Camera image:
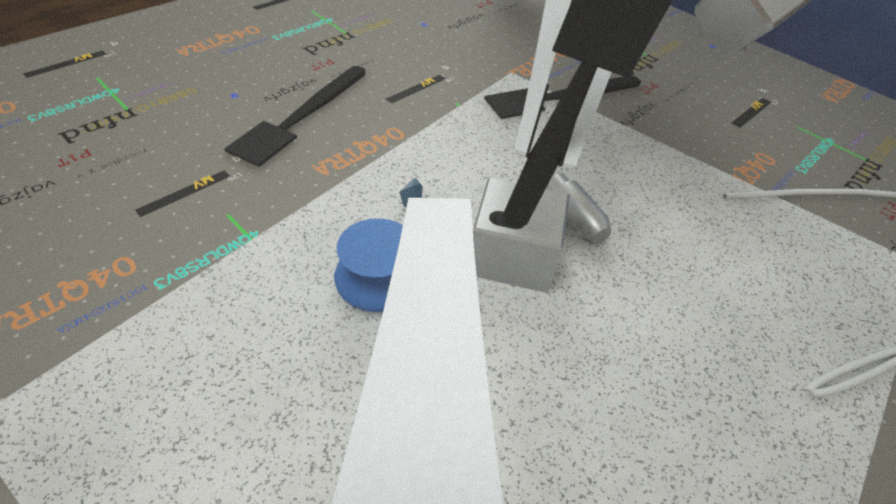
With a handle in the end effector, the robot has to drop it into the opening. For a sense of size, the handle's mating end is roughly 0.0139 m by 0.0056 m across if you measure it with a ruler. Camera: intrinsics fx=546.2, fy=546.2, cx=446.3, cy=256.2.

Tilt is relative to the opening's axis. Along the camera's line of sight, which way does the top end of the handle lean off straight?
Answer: Toward the camera

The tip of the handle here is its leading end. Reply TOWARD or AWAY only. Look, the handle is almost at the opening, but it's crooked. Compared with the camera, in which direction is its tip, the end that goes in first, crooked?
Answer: AWAY

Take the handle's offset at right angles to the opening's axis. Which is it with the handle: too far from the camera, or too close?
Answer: Too close to the camera, 7.2 mm.

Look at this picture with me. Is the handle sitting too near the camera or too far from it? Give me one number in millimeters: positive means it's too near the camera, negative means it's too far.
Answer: +7.2 mm

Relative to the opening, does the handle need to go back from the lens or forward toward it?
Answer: Back from the lens, 7.2 mm.

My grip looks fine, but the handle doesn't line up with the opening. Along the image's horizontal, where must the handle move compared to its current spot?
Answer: To the left of it.

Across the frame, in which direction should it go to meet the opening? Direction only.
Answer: left

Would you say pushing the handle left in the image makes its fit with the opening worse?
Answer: No

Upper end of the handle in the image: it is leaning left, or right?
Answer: right

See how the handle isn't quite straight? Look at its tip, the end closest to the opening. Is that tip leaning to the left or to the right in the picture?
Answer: Left

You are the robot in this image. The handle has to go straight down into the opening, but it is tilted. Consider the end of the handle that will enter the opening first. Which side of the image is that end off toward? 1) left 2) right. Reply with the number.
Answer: 1
